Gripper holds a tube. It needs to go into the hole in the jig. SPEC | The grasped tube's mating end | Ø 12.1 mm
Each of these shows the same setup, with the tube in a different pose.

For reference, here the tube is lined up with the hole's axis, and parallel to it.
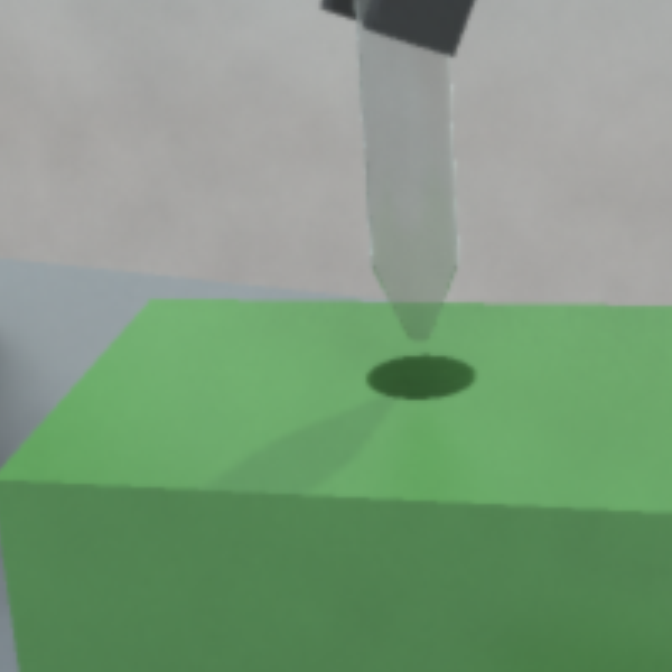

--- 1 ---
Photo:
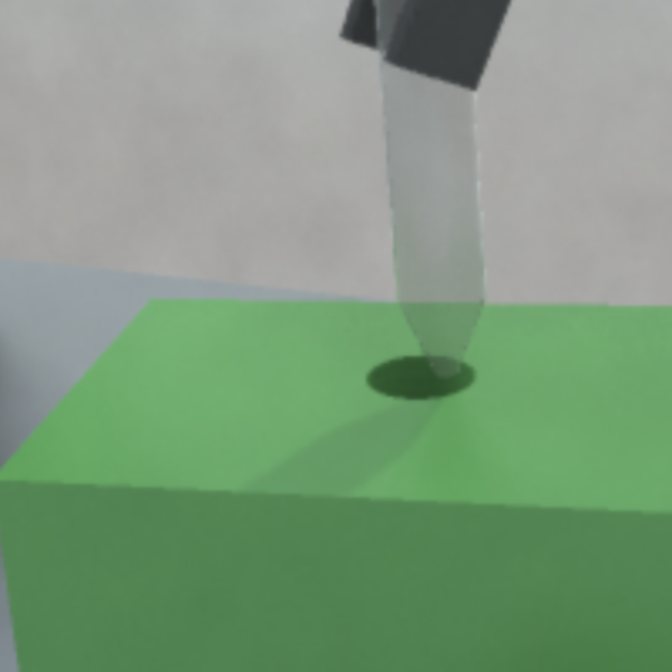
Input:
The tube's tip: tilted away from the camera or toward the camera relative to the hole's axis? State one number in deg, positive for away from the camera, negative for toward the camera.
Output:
-2

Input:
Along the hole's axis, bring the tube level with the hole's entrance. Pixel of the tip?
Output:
(447, 387)

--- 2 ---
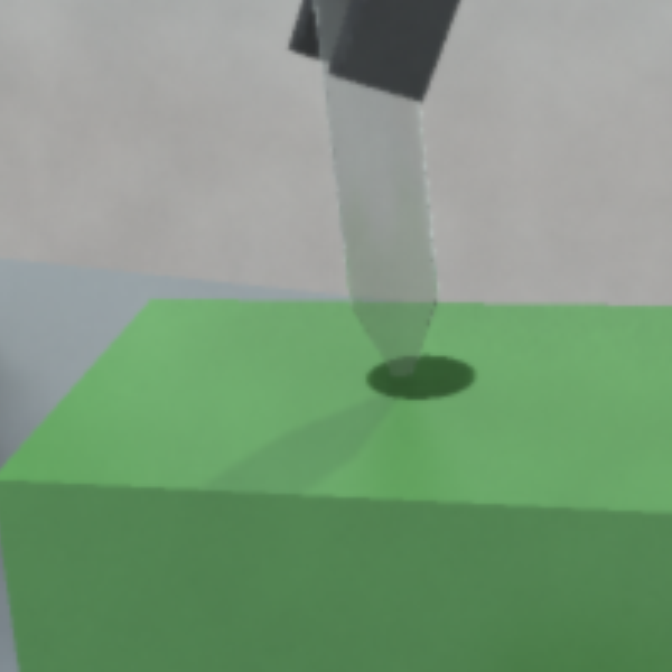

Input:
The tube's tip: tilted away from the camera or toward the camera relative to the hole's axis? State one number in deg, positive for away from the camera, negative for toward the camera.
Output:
4

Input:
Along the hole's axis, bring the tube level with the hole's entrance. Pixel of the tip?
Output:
(403, 387)

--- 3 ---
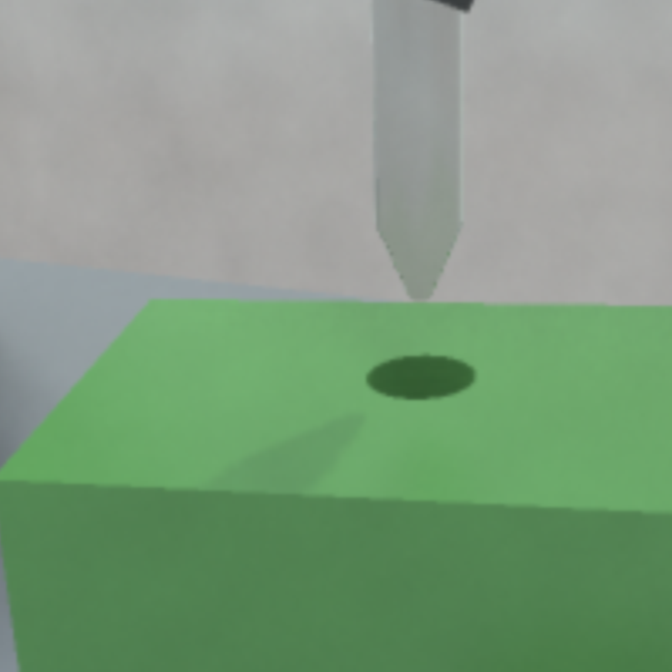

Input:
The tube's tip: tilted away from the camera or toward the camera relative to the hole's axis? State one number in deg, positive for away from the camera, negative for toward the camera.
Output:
-1

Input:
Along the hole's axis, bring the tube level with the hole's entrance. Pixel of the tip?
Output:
(423, 371)

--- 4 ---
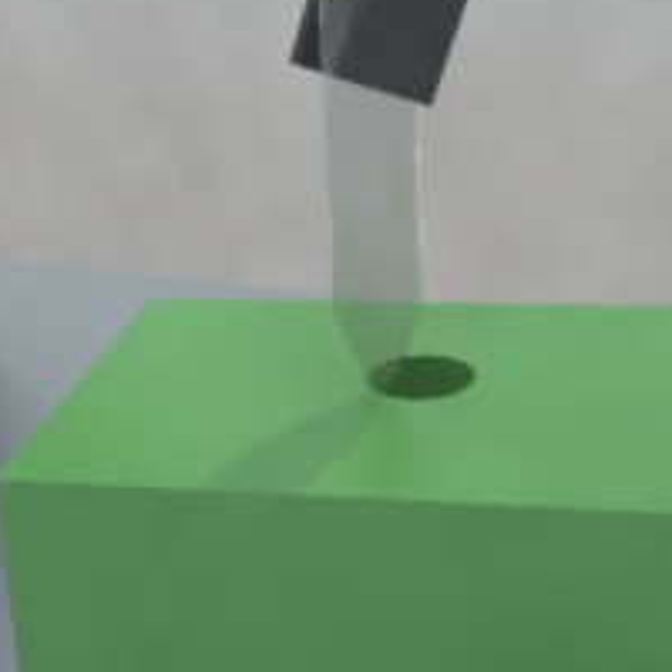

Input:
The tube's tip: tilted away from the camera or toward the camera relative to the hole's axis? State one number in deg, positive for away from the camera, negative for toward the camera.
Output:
5

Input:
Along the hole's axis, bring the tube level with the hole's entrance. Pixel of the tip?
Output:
(381, 392)

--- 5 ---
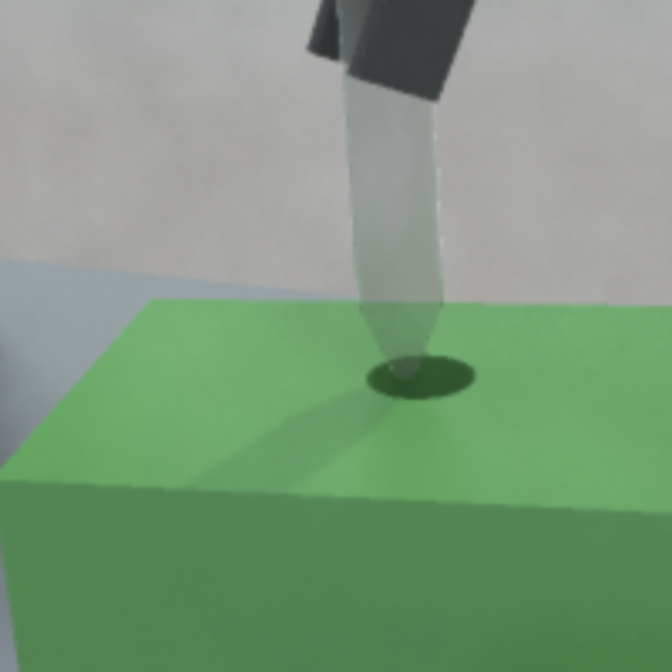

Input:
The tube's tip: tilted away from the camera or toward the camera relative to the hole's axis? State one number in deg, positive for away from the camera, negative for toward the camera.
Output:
0

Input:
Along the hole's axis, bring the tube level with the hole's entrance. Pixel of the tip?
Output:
(404, 375)

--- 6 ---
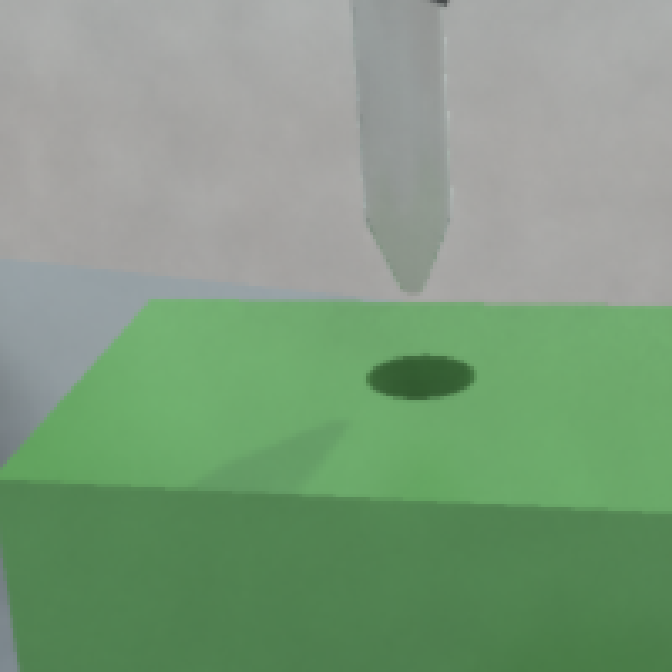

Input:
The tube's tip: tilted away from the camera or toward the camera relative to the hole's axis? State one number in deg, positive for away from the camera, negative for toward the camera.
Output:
0

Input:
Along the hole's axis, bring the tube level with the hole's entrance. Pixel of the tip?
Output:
(416, 372)

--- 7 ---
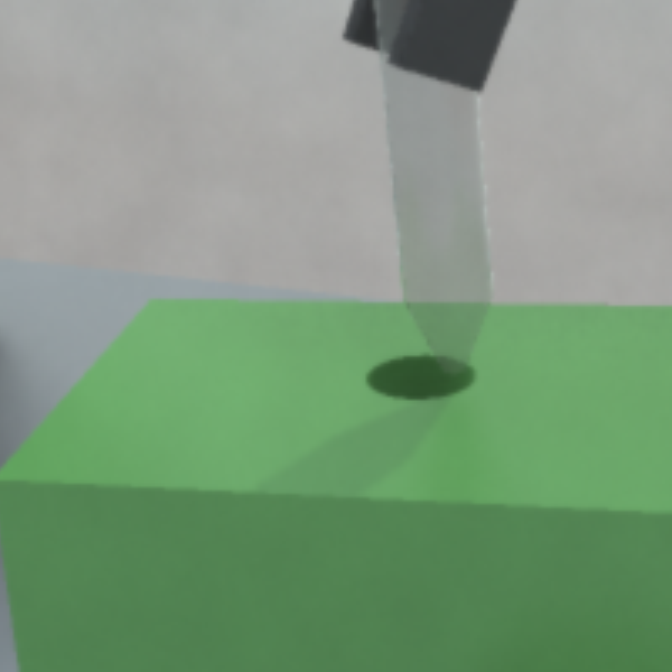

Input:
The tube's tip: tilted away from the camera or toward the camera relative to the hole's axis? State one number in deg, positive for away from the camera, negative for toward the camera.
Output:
2

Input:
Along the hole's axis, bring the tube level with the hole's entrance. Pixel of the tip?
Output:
(455, 387)
